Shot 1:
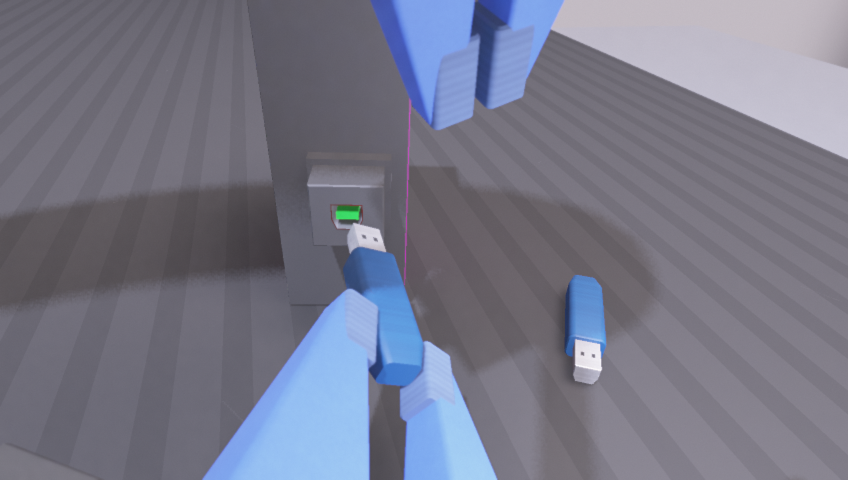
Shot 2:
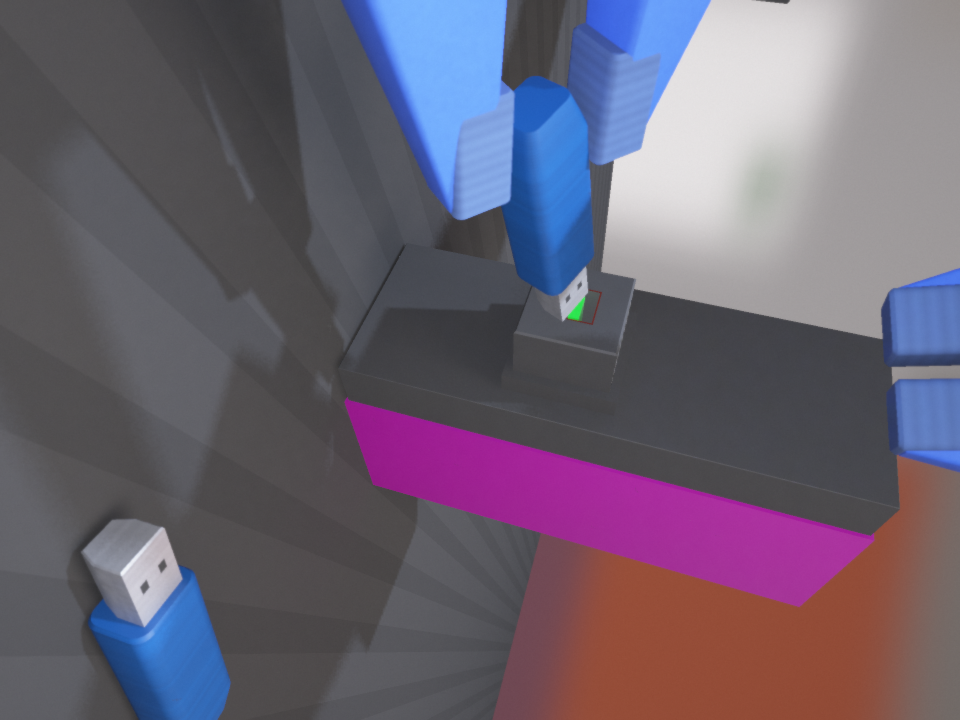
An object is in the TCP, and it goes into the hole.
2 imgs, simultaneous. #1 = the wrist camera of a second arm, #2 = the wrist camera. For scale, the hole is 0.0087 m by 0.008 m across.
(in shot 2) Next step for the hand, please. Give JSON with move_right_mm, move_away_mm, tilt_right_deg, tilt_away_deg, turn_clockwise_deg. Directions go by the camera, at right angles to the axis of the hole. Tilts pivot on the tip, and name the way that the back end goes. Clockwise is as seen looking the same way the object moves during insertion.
{"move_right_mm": 3.3, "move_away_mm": 3.9, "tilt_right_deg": 7, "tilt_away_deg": 12, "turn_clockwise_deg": -25}
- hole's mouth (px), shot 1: (347, 217)
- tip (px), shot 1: (361, 235)
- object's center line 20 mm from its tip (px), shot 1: (373, 282)
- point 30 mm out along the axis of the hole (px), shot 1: (337, 281)
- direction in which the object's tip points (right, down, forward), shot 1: [-0.26, -0.63, 0.73]
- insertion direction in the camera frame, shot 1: [-0.05, -0.57, 0.82]
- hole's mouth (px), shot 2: (576, 303)
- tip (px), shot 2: (560, 298)
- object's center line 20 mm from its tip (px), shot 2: (551, 236)
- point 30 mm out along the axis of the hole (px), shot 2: (591, 185)
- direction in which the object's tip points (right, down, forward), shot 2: [0.18, 0.44, 0.88]
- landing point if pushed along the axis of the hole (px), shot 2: (558, 316)
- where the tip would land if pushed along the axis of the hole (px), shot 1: (362, 225)
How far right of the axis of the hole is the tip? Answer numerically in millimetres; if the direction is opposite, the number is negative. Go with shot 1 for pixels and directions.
+4.7
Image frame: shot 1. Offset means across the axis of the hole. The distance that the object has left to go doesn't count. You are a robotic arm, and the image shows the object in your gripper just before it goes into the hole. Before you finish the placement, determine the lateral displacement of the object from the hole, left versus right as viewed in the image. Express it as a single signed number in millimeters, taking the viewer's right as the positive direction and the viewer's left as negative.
+4.7 mm
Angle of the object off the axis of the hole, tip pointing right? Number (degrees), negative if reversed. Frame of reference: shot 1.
-13
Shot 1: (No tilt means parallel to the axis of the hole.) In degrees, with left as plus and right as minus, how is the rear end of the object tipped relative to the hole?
-13°
